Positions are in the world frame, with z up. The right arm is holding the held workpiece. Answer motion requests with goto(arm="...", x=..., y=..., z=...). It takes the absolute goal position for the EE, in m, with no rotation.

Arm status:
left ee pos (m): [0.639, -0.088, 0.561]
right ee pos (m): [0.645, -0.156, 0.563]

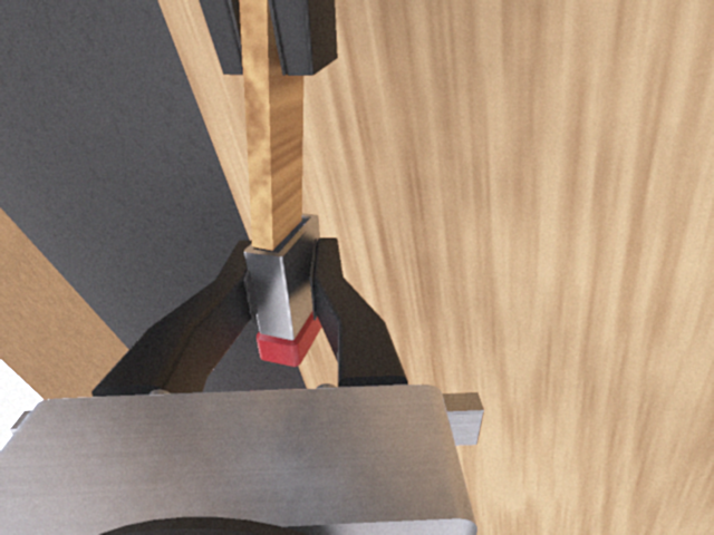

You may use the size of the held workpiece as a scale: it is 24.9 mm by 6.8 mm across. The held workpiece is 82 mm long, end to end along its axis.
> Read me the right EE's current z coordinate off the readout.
0.563 m
